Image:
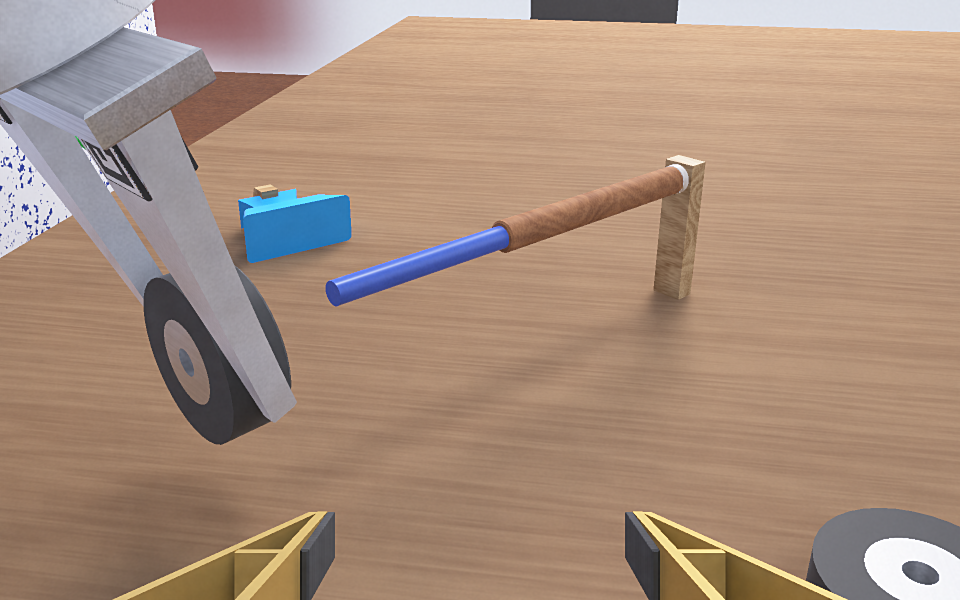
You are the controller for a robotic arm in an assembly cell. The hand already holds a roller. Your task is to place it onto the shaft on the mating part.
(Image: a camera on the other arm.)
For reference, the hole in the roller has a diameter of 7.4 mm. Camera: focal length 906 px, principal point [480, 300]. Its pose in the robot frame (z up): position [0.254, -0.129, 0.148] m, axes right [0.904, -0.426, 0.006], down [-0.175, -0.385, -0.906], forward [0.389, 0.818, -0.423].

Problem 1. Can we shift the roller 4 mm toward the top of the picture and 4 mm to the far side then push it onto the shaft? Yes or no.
No. That move goes the wrong way. Tilt the roller's tail end 3° toward the top of the picture, pivoting on its leading end. Shift the roller 4 mm toward the top of the picture and 4 mm to the near side. Then slide it straight on.
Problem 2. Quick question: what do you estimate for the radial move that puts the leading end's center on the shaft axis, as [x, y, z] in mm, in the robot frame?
[0.5, -1.5, 5.1]
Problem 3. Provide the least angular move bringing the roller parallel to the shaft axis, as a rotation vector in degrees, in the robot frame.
[-1, 3, 0]
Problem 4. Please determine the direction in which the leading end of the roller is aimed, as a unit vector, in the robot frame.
[0.95, 0.30, 0.05]
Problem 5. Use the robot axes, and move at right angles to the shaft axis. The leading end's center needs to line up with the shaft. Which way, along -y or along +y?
-y
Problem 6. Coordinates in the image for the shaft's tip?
[332, 293]
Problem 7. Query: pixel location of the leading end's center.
[245, 338]
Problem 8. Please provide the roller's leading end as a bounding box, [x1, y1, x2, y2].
[201, 257, 292, 417]
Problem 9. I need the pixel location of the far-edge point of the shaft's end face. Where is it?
[326, 295]
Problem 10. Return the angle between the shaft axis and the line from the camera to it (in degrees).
60°
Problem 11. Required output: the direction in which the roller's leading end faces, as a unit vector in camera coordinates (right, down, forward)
[0.73, -0.33, 0.60]
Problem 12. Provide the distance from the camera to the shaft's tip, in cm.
24.3 cm
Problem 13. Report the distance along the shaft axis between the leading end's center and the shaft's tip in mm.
26 mm
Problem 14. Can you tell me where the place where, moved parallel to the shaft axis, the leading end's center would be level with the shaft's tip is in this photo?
[330, 309]
